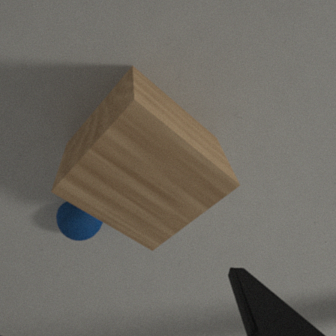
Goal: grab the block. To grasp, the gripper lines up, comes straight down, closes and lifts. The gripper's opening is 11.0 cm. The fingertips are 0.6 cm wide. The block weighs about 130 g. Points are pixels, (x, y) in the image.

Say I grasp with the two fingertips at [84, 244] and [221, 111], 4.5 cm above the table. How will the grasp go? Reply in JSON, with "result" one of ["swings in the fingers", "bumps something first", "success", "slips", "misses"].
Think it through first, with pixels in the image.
Way in: clear.
The fingers overlap it by 0.4 cm from their tips.
Width at the pads: 6.4 cm
Once gripped, the pads press on it head-on.
Weight: about 130 g
Center of mass: [142, 161], 0.3 cm horizontally from the middle of where it's gripped
The pads can hold that.
Answer: {"result": "success"}
